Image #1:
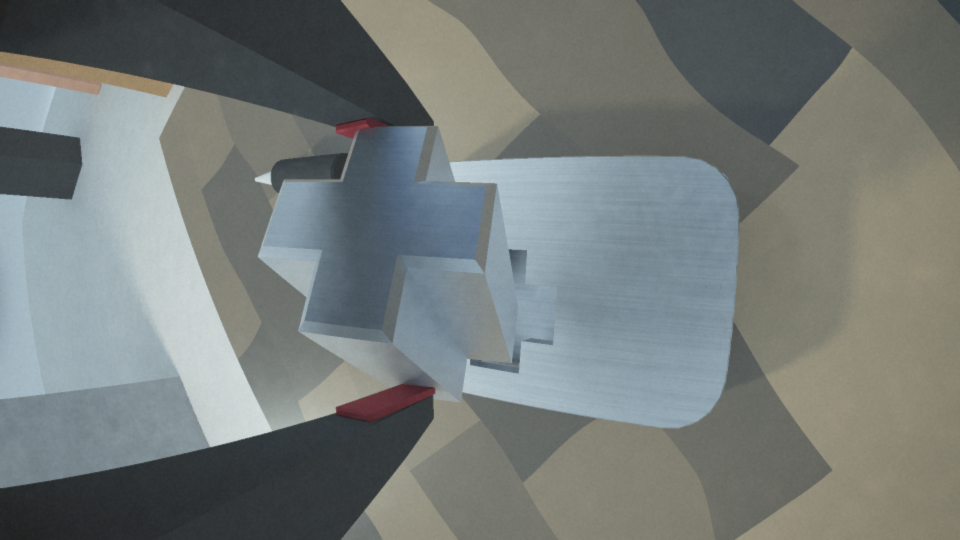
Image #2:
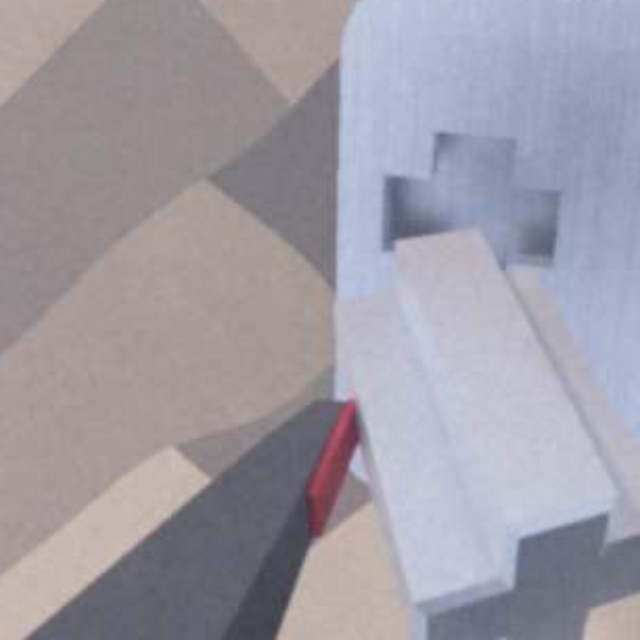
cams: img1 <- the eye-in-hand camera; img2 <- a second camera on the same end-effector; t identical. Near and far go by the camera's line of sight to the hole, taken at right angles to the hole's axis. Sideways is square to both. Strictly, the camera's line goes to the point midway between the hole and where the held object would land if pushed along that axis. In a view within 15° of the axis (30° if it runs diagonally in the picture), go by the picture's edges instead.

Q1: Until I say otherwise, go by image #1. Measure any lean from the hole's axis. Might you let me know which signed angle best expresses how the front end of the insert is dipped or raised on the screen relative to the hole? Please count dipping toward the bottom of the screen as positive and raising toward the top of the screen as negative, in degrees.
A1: +19°
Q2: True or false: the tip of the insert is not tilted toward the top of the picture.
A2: True
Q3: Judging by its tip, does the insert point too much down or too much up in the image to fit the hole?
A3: down
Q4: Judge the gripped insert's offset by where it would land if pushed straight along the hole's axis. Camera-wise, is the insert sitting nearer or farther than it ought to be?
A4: nearer
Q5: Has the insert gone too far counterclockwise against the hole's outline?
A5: Yes
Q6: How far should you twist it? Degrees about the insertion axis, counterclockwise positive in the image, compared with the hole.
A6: -4
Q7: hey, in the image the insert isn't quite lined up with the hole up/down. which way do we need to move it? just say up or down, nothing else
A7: up
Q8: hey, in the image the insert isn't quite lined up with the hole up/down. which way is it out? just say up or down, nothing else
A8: down
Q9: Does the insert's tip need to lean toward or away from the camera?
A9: It needs to lean toward the camera.
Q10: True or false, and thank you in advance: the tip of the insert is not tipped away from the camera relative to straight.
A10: False
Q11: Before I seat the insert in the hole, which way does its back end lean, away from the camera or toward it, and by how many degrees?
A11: Toward the camera, by 25 degrees.
